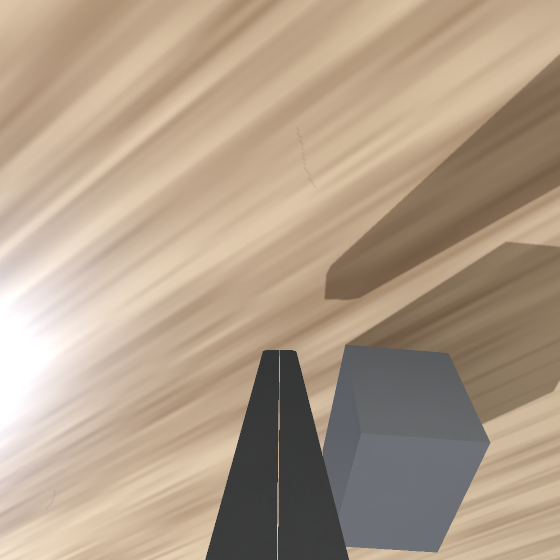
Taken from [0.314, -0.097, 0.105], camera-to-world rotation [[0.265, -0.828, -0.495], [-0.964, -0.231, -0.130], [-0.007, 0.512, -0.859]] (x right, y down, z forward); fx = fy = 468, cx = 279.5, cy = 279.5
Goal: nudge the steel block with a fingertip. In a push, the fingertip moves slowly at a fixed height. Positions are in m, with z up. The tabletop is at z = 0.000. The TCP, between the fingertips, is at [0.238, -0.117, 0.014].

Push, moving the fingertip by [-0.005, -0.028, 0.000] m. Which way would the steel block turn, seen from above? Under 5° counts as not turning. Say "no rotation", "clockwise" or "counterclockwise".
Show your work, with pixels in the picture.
The push goes from [279, 361] to [374, 397].
In the picture, it goes mostly right.
The center of mass is at [390, 447]. Projected to the push's height, it's at [389, 441].
The push's line passes above the center of mass.
Pushing right, above the center of mass, turns it clockwise.
Answer: clockwise

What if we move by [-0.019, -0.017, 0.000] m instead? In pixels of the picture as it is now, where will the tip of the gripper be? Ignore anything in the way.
[320, 425]
